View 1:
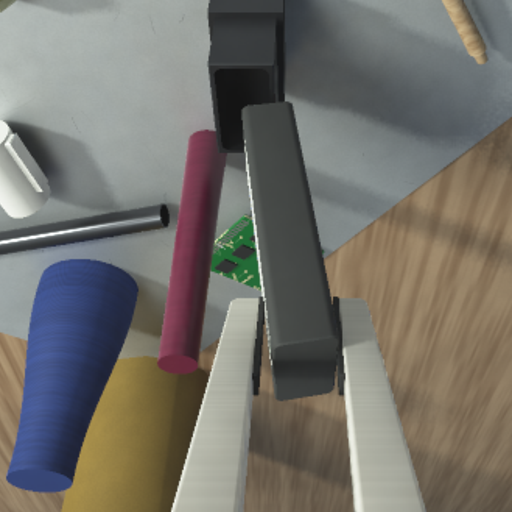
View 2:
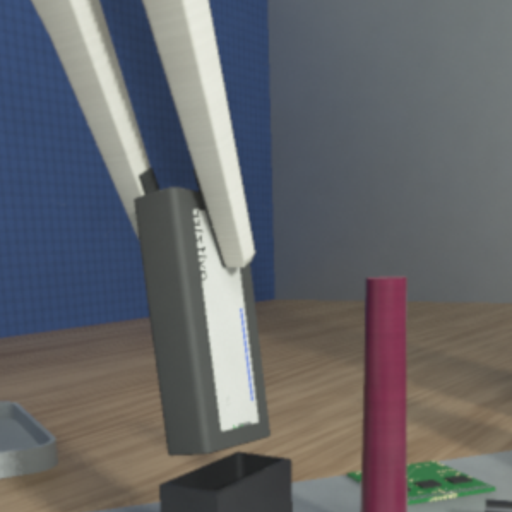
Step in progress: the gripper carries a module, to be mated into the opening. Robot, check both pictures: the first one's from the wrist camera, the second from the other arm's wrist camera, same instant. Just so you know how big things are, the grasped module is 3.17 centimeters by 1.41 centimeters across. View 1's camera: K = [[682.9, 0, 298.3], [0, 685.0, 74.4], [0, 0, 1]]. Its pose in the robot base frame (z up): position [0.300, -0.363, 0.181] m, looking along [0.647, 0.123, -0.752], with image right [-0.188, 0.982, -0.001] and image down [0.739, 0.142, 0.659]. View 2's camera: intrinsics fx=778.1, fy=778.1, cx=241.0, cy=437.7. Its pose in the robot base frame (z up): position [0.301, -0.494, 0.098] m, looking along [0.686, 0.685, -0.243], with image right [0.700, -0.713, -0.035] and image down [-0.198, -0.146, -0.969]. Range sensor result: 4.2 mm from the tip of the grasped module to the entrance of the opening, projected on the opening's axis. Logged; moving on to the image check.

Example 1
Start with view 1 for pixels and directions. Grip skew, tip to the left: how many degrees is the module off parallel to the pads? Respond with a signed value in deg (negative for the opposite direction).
+8.8
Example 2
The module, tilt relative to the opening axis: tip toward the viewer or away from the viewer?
Toward
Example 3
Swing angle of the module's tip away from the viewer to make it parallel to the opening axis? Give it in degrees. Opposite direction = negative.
+3.4
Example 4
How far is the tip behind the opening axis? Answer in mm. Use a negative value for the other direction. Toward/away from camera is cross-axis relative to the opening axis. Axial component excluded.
+6.5
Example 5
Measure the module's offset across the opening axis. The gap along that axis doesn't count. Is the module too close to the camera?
No.
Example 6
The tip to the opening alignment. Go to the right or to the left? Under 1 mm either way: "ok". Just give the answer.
Left
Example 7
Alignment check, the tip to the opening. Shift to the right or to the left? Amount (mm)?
Left, 7.5 mm
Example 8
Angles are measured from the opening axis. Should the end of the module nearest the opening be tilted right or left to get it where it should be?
right
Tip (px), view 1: (268, 139)
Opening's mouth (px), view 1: (244, 111)
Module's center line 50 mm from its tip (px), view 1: (294, 302)
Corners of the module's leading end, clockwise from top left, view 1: (241, 105), (292, 99), (292, 169), (246, 175)
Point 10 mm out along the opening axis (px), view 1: (242, 137)
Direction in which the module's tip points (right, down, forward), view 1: [-0.15, -0.70, 0.69]
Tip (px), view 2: (221, 445)
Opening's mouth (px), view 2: (228, 470)
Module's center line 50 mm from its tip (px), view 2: (198, 261)
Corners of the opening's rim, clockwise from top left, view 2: (166, 483), (238, 452), (284, 458), (215, 491)
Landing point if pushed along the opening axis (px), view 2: (222, 460)
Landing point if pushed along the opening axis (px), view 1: (269, 129)
